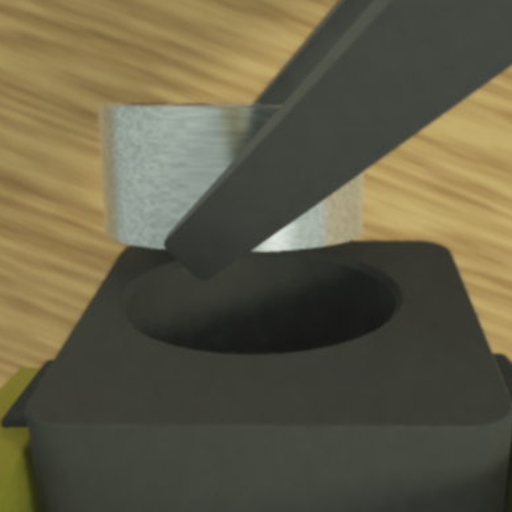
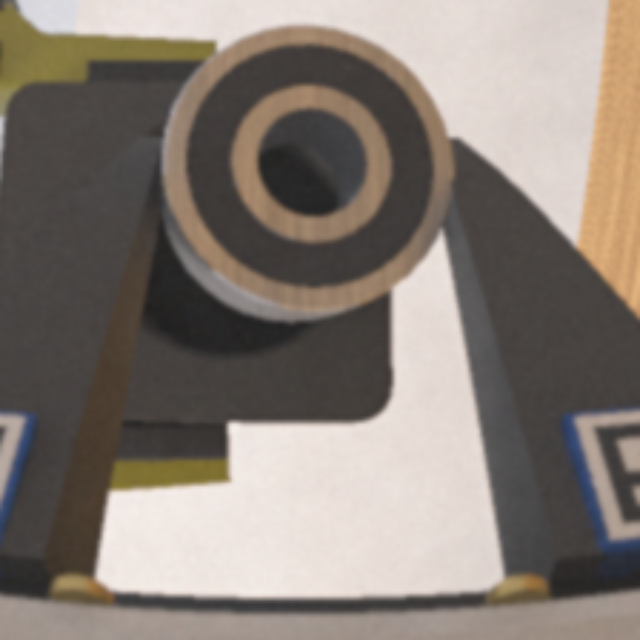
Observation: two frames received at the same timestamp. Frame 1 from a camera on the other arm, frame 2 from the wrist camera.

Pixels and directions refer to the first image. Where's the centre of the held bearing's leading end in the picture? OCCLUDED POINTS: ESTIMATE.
(234, 230)

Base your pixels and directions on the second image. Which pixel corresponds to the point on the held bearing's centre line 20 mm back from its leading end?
(312, 162)

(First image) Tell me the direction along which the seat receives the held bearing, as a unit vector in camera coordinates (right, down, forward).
[0.01, 0.90, 0.43]

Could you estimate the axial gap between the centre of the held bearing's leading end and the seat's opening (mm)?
7.1 mm

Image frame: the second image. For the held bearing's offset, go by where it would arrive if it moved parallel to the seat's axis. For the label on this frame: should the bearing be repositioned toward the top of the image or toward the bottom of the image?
Bottom

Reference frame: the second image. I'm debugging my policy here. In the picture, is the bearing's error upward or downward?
Upward

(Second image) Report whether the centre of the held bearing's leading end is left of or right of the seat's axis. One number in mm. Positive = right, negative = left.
10.8

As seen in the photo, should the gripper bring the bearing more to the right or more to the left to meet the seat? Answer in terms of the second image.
It should bring it more to the left.

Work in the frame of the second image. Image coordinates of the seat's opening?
(227, 228)

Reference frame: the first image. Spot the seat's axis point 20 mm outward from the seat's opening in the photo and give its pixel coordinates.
(257, 169)

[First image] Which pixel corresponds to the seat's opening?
(260, 294)

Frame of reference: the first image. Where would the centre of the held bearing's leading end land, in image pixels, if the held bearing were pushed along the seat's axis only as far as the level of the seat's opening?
(235, 270)

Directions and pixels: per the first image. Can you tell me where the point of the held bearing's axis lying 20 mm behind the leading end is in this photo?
(232, 106)

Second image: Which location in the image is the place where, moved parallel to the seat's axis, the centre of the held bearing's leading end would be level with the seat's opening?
(291, 200)

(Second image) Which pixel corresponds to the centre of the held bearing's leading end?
(290, 191)

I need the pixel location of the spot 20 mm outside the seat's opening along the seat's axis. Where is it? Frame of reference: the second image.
(217, 204)

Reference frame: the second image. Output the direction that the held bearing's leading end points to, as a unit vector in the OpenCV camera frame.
[-0.16, 0.31, 0.94]
